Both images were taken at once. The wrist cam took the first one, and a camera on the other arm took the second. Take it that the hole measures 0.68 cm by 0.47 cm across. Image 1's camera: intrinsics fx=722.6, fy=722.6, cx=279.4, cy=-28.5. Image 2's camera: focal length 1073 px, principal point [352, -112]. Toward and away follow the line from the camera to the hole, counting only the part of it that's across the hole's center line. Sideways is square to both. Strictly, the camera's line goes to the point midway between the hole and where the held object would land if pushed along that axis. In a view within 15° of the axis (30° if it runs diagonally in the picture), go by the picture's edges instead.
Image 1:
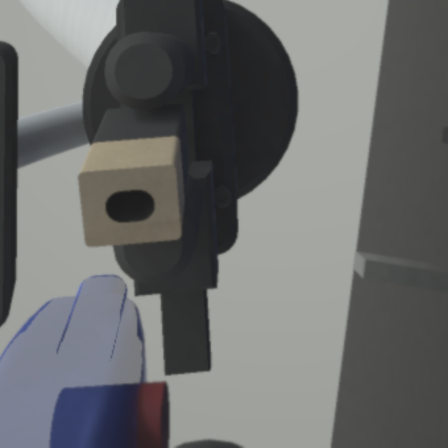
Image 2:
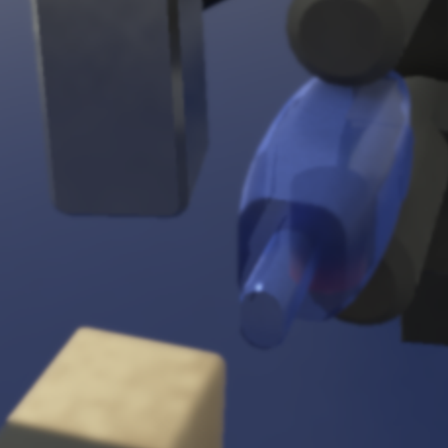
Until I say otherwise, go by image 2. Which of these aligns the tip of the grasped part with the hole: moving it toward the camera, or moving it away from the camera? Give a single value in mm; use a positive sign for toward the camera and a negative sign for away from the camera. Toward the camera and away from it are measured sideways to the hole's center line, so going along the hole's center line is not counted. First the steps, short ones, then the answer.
Image 2: leading end at [260, 320], hole at [147, 423]
Image 1: leading end at [104, 287], hole at [130, 206]
Let g be the gap along the axis, d the offset away from image 2's camera, and s the offset to the right in image 2
s ≈ 3.6 mm
In image 2 it looks 10.4 mm out along the axis: 0.69 g - 0.72 d + 0.02 s = 10.4
In image 1 it looks -0.6 mm across the axis (right is positive): 0.75 d + 0.66 s = -0.6
Solving: g = 10.8 mm, d = -4.0 mm
=> -4.0

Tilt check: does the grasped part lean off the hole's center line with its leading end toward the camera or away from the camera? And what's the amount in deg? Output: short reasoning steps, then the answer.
Leading end at [260, 320]
30 mm back along its center line: [346, 151]
If it were straight, that would be at [345, 156]
The difference has a component of 4.9 px toward the camera
At about 8.53 px/mm, that's 4.9 / 8.53 = 0.6 mm
Its tail end leans asin(0.6 / 30) = 1° that way, so its leading end points away from the camera
=> away, 1°

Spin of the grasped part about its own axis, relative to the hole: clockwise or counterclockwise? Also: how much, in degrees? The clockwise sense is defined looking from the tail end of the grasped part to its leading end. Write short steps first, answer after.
Across its leading end, its midline runs from [240, 316] to [281, 323]
Matched to the hole, that would run from [240, 316] to [281, 324]
So it's rolled about 1° clockwise
=> clockwise, 1°

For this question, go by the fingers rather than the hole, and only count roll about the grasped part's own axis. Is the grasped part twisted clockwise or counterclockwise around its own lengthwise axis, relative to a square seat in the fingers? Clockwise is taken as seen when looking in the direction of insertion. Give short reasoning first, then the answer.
Across its leading end, its midline runs from [240, 316] to [281, 323]
Square in the fingers, that would run from [240, 318] to [281, 321]
So it's rolled about 5° counterclockwise
=> counterclockwise

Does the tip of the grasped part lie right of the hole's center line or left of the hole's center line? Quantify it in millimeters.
right, 3.6 mm

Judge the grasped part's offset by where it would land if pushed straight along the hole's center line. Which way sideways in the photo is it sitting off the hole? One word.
right
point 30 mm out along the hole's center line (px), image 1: [91, 359]
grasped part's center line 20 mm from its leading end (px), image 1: [66, 413]
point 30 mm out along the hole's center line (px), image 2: [270, 217]
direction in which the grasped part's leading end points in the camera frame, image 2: [-0.22, 0.21, -0.95]
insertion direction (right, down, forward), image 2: [-0.22, 0.19, -0.96]
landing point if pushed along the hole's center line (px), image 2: [214, 409]
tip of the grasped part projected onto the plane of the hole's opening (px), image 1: [116, 240]
